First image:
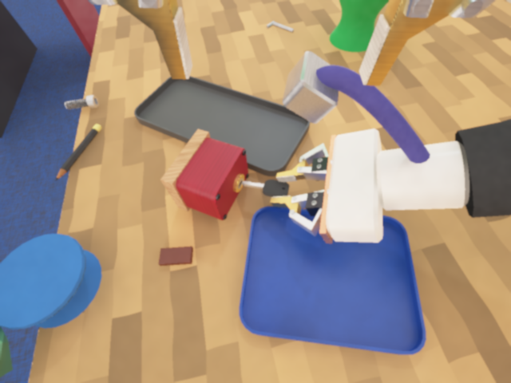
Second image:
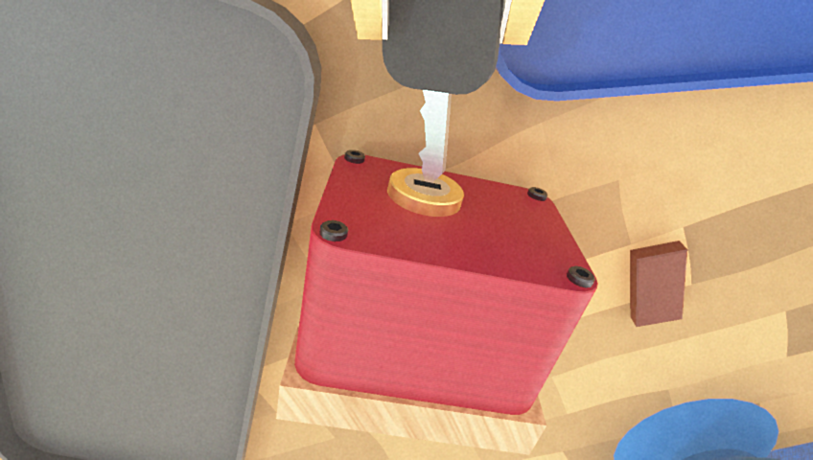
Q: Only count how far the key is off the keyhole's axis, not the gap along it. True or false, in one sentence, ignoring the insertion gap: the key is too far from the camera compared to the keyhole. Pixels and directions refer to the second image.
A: False, it is not too far from the camera.
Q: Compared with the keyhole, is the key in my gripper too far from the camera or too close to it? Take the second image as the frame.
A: It's too close to the camera.
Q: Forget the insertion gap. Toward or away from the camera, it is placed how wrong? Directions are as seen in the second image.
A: Too much toward the camera
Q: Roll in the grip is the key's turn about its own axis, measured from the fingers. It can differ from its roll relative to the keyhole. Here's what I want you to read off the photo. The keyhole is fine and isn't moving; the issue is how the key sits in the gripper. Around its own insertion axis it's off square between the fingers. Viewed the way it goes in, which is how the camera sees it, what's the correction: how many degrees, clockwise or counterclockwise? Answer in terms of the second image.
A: 23 degrees counterclockwise
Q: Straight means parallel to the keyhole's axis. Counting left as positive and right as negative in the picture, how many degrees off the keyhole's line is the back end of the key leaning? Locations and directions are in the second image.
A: 10°
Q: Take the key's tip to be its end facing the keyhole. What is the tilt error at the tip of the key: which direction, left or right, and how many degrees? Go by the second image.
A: Right, 10°
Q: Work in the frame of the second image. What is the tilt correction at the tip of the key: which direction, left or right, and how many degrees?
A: Left, 10°
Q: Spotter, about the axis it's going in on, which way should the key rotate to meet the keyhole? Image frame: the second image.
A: Counterclockwise
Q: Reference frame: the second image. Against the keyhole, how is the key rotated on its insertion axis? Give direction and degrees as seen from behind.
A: Clockwise 23°
